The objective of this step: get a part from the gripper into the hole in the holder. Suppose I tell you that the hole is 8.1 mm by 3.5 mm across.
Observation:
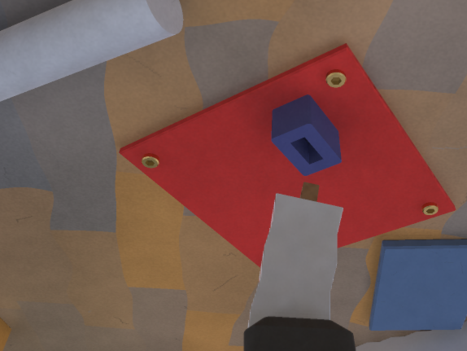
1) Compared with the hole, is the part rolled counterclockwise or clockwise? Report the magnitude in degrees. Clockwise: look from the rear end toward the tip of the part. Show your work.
Across its tip, its midline runs from (301, 191) to (316, 194)
Matched to the hole, that would run from (302, 194) to (315, 192)
So it's rolled about 38° clockwise
Answer: Clockwise, 38 deg
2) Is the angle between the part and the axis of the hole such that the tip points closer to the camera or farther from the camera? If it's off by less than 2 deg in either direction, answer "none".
Closer
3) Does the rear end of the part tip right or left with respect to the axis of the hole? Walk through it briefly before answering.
Tip at (308, 193)
20 mm back along its center line: (291, 296)
If it were straight, that would be at (312, 293)
The difference has a component of 21.2 px left
At about 5.97 px/mm, that's 21.2 / 5.97 = 3.6 mm
Its rear end leans asin(3.6 / 20) = 10° that way, so its tip points right
Answer: Left
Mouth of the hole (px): (307, 151)
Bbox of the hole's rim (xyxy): [290, 137, 323, 164]
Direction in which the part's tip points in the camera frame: [0.17, -0.69, 0.71]
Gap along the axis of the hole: 10.9 mm
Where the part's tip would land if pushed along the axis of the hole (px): (307, 150)
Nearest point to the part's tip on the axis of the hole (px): (308, 193)
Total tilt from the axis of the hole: 11 deg
